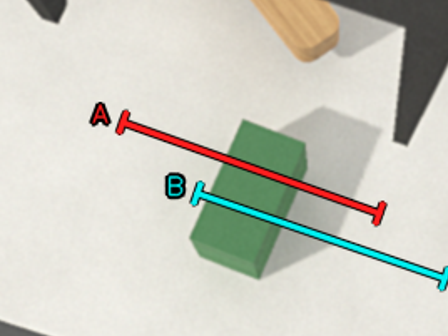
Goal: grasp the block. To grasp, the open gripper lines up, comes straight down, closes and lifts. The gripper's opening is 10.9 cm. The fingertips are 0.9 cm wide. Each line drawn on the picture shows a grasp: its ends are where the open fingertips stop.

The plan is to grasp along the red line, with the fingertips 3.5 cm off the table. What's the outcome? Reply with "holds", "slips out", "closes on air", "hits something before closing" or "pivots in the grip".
closes on air
